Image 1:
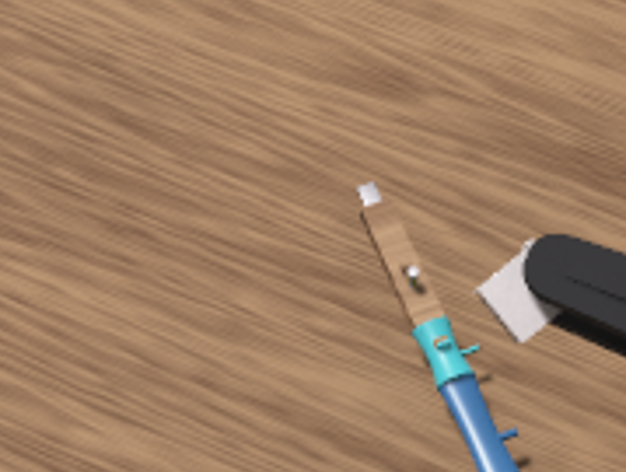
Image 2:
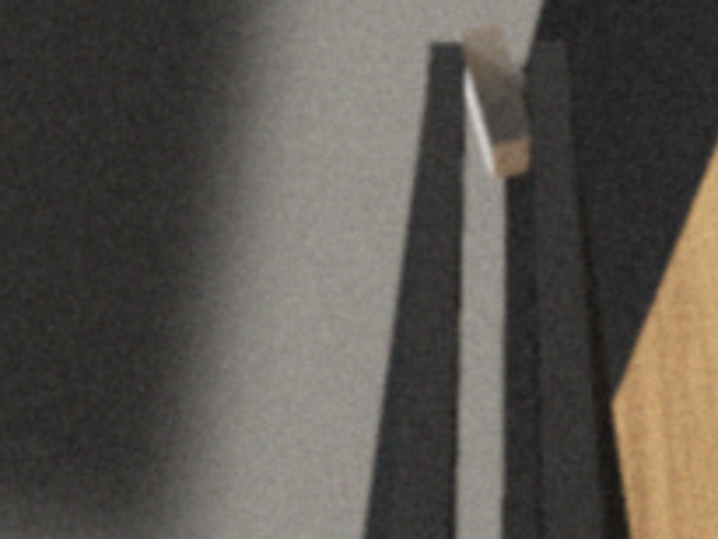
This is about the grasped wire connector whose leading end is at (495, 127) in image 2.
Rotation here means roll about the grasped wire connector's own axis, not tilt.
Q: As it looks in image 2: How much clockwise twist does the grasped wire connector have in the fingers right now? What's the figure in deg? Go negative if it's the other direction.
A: -16
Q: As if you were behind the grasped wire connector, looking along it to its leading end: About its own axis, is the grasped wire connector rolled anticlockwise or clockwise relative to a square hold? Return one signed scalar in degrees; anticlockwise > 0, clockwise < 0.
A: 16
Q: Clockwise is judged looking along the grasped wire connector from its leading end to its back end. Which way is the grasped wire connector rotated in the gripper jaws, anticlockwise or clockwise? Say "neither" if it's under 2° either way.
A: clockwise
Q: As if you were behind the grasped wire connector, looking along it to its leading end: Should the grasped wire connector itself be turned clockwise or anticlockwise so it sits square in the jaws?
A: clockwise
